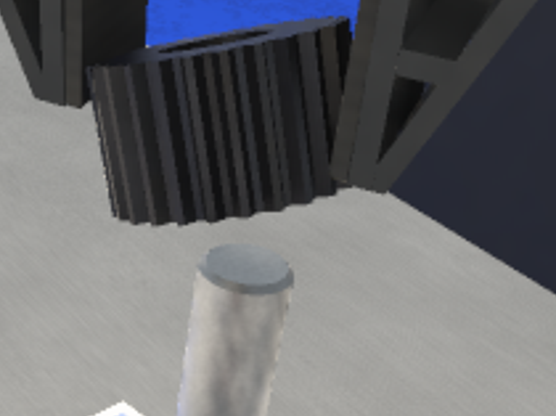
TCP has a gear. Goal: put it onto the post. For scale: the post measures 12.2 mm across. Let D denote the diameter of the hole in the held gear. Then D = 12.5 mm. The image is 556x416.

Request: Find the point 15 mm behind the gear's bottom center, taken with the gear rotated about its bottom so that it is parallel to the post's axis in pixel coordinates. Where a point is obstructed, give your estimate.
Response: x=257, y=59
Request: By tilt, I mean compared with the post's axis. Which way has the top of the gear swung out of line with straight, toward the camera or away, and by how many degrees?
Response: Away from the camera, 13°
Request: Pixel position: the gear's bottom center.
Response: x=236, y=191
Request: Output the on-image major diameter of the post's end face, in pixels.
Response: 83 px
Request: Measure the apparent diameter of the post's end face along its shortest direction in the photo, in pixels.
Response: 40 px
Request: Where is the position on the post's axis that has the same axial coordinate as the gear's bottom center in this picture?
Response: x=265, y=160
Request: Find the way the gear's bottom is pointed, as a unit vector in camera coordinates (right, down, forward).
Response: [0.18, 0.92, 0.35]
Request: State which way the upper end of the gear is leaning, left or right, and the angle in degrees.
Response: Left, 17 degrees
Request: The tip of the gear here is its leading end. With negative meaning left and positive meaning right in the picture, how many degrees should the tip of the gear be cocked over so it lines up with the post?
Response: -17°
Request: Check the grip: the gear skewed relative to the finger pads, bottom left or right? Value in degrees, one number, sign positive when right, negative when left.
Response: 20
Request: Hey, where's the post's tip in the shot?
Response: x=247, y=263
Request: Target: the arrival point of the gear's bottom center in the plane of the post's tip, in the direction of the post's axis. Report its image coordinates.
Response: x=219, y=298
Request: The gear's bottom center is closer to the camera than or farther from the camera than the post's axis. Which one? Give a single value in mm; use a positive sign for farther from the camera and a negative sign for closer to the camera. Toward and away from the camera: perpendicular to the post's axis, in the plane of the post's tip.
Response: -9.4
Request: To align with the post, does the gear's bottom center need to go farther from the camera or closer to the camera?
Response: Farther
